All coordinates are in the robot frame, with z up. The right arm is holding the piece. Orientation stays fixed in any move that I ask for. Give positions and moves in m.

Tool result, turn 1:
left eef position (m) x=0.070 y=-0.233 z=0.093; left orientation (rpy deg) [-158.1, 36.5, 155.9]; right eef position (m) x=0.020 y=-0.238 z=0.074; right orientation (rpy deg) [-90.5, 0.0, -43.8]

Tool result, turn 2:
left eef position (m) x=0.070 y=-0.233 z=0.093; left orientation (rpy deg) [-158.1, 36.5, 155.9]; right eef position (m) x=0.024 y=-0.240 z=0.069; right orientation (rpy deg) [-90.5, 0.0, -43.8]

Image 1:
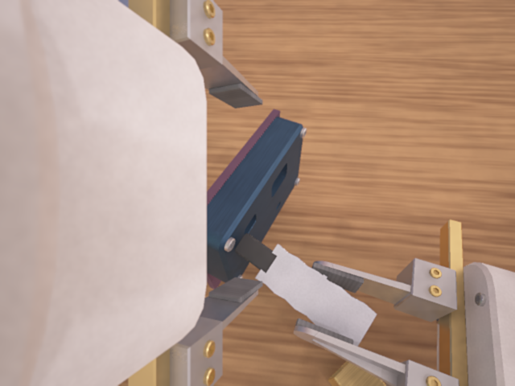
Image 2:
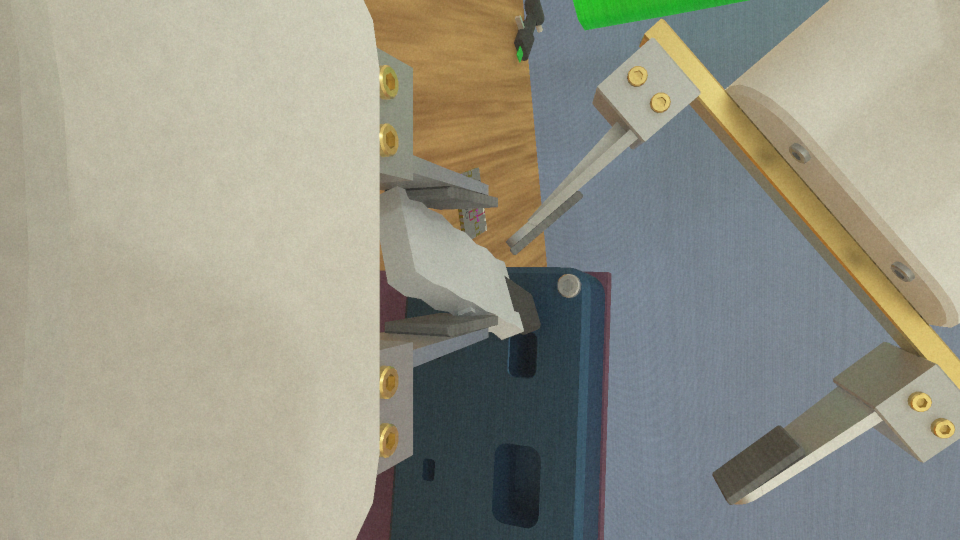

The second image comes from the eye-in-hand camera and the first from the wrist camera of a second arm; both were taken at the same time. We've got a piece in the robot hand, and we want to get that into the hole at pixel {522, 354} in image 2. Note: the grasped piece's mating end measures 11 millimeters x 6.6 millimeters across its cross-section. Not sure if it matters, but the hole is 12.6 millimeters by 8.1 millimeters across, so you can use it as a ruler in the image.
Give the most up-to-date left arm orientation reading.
[-158.1, 36.5, 155.9]
